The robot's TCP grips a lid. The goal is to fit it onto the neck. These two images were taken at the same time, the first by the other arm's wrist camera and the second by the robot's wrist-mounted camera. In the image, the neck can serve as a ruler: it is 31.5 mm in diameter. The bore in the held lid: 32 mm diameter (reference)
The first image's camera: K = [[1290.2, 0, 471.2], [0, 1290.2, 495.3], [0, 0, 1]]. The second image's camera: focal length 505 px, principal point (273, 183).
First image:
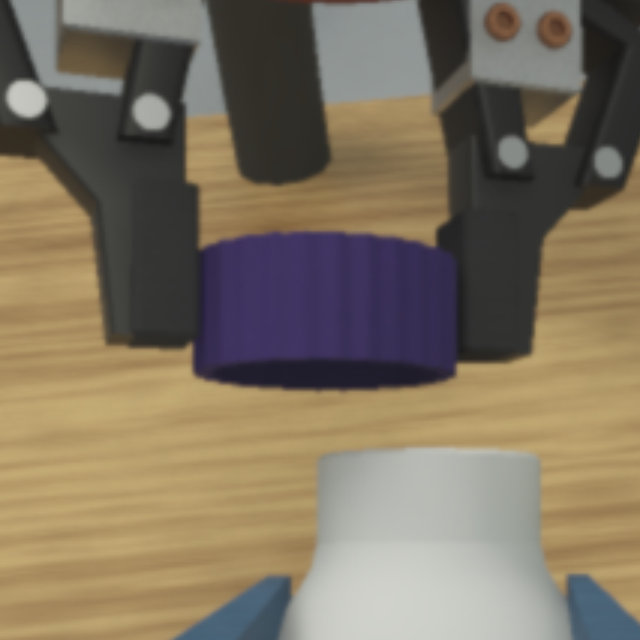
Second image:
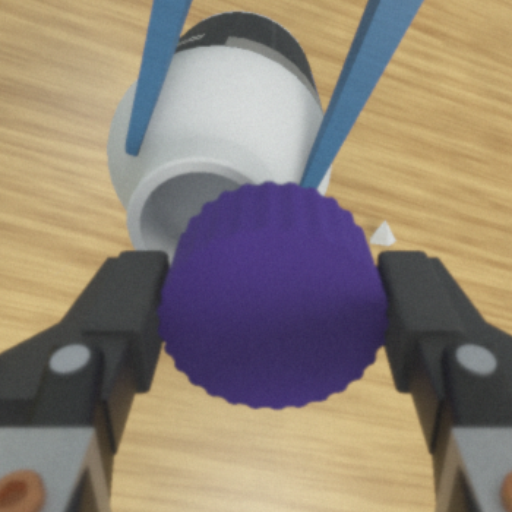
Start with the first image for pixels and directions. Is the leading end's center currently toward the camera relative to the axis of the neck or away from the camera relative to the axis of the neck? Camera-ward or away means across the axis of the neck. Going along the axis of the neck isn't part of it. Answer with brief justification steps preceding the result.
The first image: leading end at (325, 376), neck at (428, 456)
The second image: leading end at (273, 269), neck at (202, 229)
Let g be the gap along the axis, d the offset away from the first image's camera, and s the offset to the right in the first image
s ≈ -14.4 mm
In the first image it looks 11.2 mm out along the axis: 1.0 g - 0.07 d = 11.2
In the second image it looks 4.1 mm out along the axis: 0.52 g + 0.86 d - 0.02 s = 4.1
Solving: g = 11.0 mm, d = -2.2 mm
So: toward
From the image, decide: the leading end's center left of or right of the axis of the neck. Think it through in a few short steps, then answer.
Leading end at (325, 376), neck at (428, 456)
Gap along the axis ≈ 11.1 mm
Pushed straight on, it lands at (325, 455)
Its miss has a component of 102.9 px left
Scale that way ≈ 7.15 px/mm
Offset = 102.9 / 7.15 = 14.4 mm
So: left
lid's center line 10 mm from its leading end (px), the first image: (325, 304)
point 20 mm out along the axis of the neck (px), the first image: (428, 316)
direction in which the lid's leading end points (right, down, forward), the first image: [0.01, 1.00, -0.04]
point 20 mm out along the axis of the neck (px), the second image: (187, 289)
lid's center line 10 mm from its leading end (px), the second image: (273, 303)
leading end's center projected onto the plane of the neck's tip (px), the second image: (273, 238)
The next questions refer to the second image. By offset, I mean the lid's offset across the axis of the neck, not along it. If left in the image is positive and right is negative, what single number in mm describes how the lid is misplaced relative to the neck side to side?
-14.6 mm
